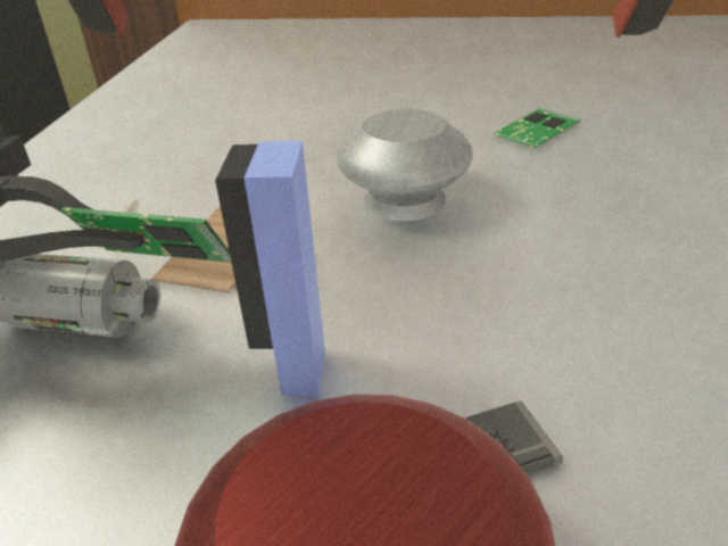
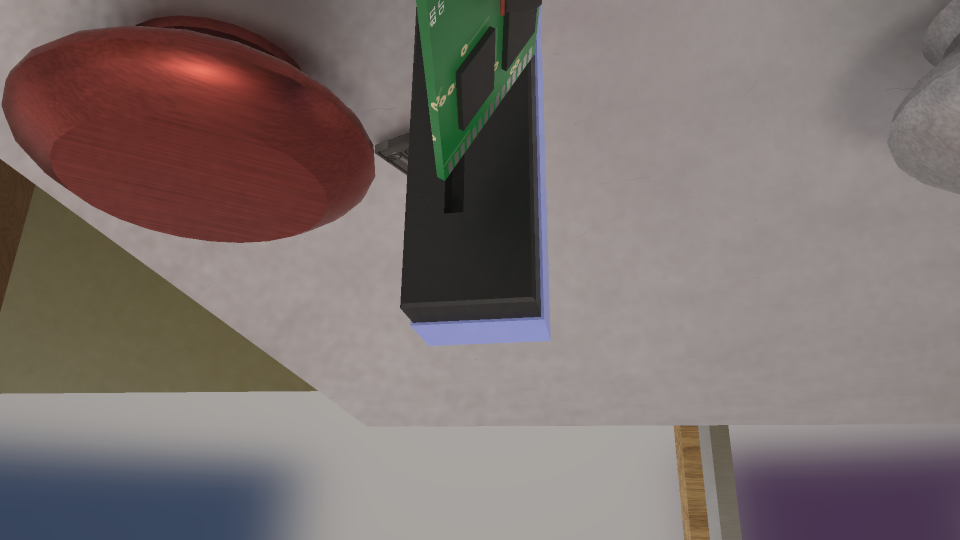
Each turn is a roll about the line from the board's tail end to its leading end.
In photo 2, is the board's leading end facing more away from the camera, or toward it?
Away
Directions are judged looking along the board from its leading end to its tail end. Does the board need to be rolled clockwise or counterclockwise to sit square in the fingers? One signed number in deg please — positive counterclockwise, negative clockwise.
-31
